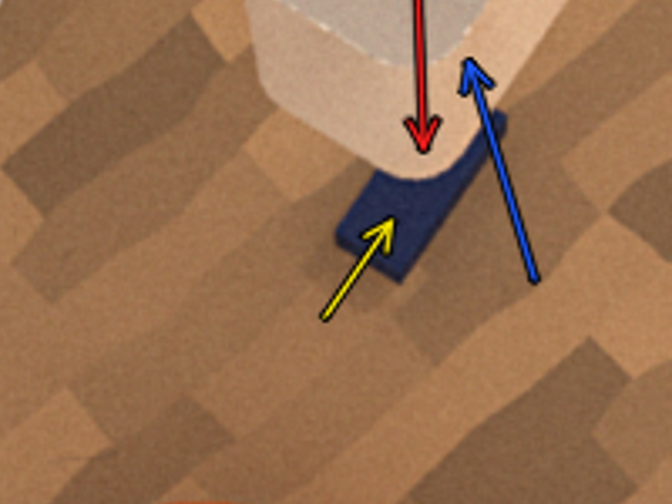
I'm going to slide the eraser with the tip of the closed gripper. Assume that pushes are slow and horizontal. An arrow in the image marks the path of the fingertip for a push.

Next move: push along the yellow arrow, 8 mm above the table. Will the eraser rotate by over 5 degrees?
No

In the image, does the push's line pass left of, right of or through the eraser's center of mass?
Through it

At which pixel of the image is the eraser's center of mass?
[421, 180]

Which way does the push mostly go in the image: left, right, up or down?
up

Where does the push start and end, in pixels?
From [325, 316] to [390, 222]
